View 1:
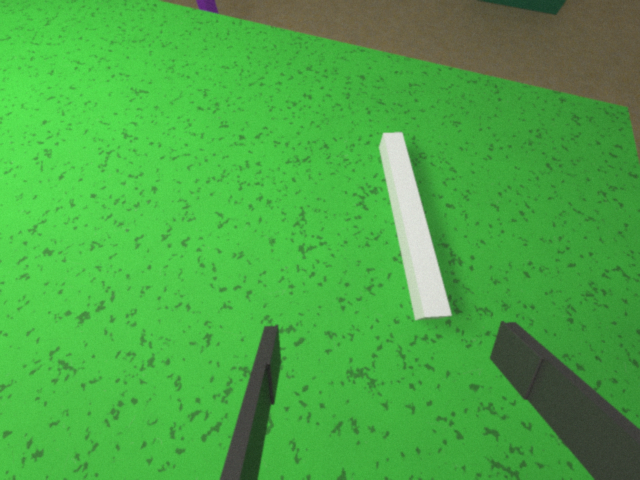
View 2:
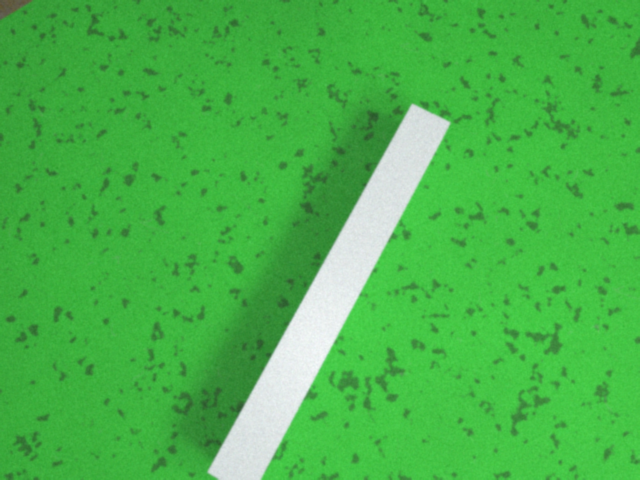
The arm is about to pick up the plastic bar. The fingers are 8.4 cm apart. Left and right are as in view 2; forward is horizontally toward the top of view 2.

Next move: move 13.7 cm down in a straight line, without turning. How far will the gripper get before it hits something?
About 13.1 cm
